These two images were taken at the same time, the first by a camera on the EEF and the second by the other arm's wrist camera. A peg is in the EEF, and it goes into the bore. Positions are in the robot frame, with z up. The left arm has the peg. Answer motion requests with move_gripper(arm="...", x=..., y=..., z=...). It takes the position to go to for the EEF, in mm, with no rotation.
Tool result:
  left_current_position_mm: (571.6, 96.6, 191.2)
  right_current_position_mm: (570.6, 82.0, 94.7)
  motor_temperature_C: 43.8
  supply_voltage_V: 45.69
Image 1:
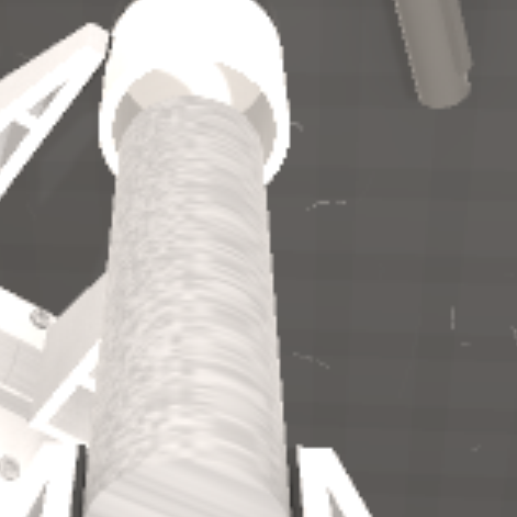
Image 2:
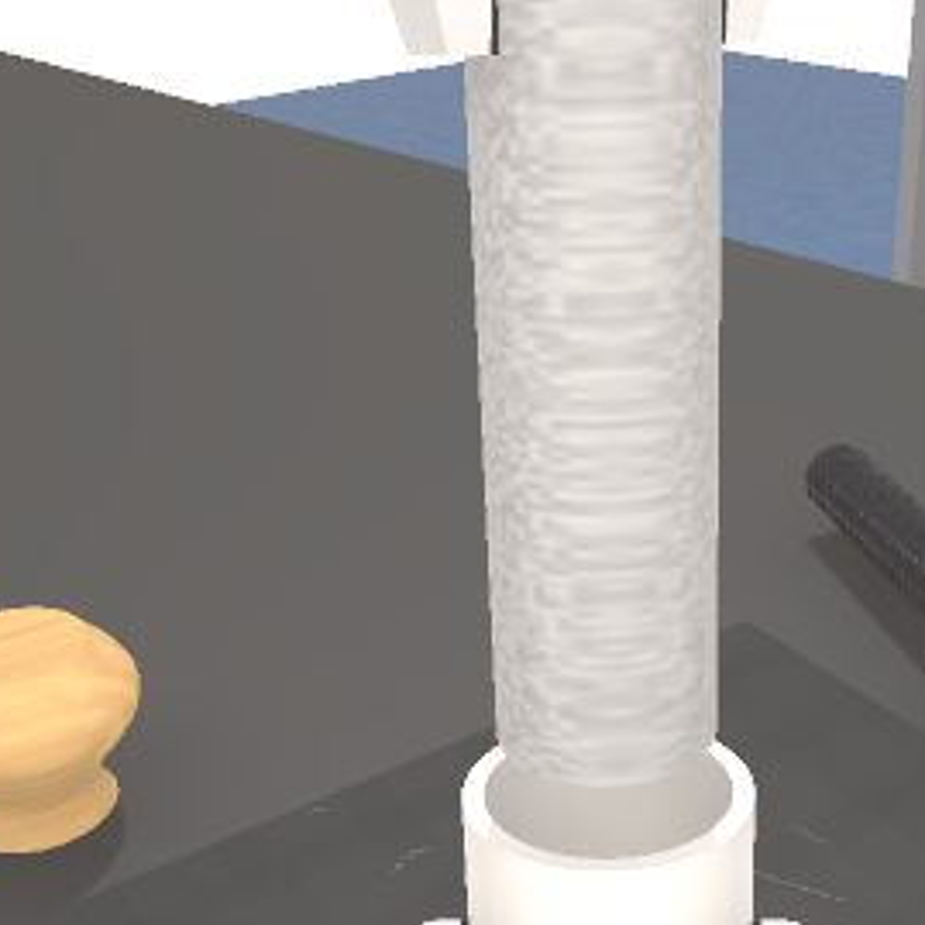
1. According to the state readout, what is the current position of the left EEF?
(571.6, 96.6, 191.2)
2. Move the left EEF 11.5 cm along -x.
move_gripper(arm="left", x=456.6, y=96.6, z=191.2)
